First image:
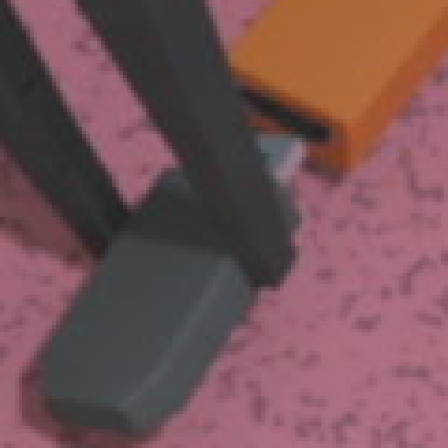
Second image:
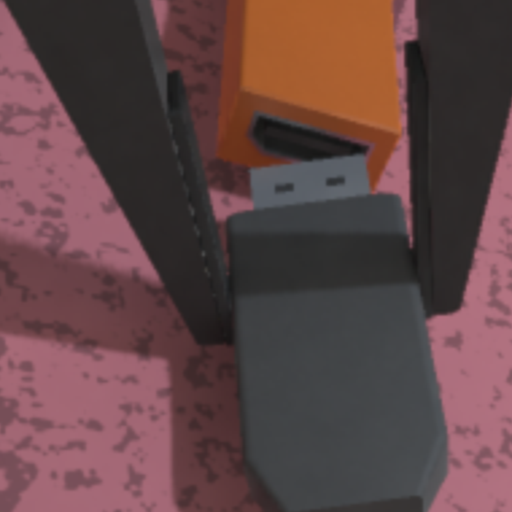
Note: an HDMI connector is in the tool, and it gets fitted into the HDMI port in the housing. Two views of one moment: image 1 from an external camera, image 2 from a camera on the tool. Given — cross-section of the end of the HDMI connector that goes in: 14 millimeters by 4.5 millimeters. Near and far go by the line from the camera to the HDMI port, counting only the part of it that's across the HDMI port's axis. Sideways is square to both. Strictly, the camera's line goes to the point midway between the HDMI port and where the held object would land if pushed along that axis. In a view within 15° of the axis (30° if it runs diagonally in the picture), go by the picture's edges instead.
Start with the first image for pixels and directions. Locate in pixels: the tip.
x=264, y=143
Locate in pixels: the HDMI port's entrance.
x=285, y=117
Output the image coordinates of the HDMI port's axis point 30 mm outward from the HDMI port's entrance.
x=162, y=268
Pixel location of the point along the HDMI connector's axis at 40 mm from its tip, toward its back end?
x=124, y=362
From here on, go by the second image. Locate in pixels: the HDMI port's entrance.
x=308, y=146
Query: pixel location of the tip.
x=308, y=174
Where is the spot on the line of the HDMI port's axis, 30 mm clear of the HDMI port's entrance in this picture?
x=308, y=322
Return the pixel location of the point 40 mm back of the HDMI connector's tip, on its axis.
x=344, y=440
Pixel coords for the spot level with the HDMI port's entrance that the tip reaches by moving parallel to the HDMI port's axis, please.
x=308, y=146
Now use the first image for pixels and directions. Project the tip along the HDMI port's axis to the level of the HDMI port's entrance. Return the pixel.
x=285, y=118
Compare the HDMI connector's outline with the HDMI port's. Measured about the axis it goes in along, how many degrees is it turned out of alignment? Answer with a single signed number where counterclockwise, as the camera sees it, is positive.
+24 degrees
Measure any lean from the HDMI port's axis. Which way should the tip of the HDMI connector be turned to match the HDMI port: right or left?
Right
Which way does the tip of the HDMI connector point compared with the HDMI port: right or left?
Left
